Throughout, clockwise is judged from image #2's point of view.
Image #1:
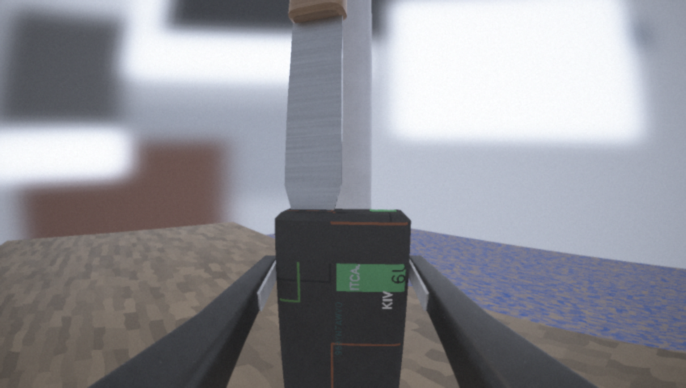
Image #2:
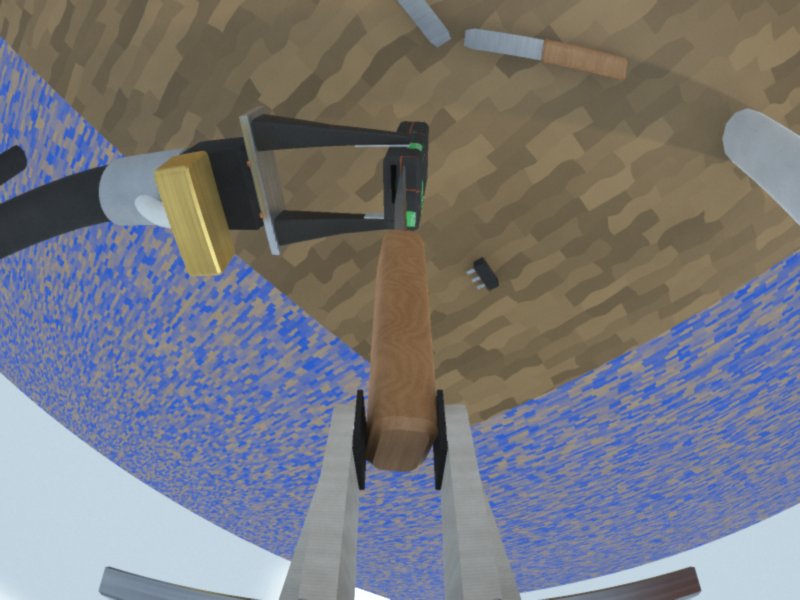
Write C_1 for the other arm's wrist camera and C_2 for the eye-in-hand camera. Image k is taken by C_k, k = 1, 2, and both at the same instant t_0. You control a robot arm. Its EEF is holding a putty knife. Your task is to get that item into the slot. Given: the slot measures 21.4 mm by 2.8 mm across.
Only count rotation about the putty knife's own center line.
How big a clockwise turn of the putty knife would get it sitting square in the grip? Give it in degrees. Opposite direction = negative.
-11

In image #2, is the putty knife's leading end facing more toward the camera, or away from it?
away
